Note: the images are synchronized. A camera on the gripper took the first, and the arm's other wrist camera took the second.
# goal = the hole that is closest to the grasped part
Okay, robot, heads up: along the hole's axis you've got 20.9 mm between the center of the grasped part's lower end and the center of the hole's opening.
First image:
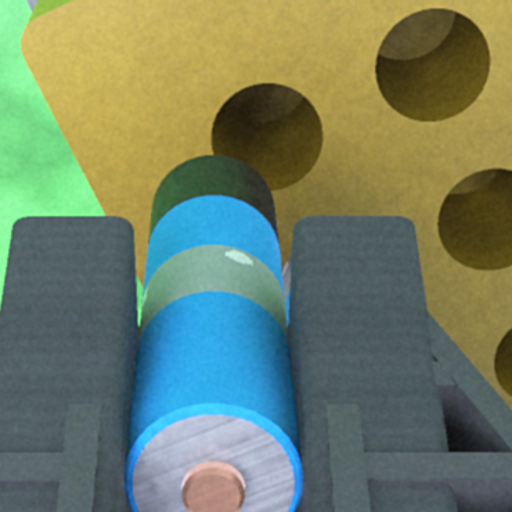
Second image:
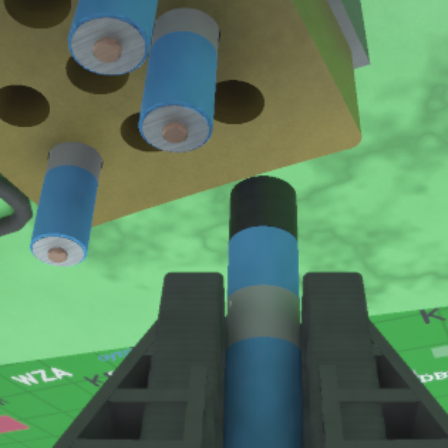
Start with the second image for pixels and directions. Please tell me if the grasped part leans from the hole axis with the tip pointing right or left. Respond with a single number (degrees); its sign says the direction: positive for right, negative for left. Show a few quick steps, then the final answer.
Tip at (263, 195)
30 mm back along its center line: (263, 367)
If it were straight, that would be at (263, 367)
The difference has a component of 0.0 px right
At about 7.28 px/mm, that's 0.0 / 7.28 = 0.0 mm
Its tail end leans asin(0.0 / 30) = 0° that way
So: 0
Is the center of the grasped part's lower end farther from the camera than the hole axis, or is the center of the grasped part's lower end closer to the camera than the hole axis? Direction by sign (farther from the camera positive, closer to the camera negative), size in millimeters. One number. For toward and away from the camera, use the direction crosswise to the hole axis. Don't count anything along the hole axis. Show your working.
The second image: tip at (263, 195), hole at (233, 102)
The first image: tip at (213, 212), hole at (266, 138)
Let g be the gap along the axis, d the offset away from the second image's camera, and s the offset to the right in the second image
s ≈ 5.2 mm
In the second image it looks 14.4 mm out along the axis: 0.69 g + 0.72 d - 0.02 s = 14.4
In the first image it looks 5.7 mm out along the axis: 0.31 g - 0.94 d - 0.14 s = 5.7
Solving: g = 20.9 mm, d = 0.1 mm
So: 0.1
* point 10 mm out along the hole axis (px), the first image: (270, 172)
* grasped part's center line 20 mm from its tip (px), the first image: (213, 311)
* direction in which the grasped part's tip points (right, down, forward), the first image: [0.00, -0.48, 0.88]
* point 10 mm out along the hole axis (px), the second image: (231, 143)
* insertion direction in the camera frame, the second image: [0.00, -0.90, 0.43]
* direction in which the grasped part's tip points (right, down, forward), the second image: [0.00, -0.90, 0.43]
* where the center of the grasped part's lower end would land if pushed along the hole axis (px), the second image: (263, 104)
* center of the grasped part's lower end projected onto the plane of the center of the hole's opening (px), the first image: (213, 135)
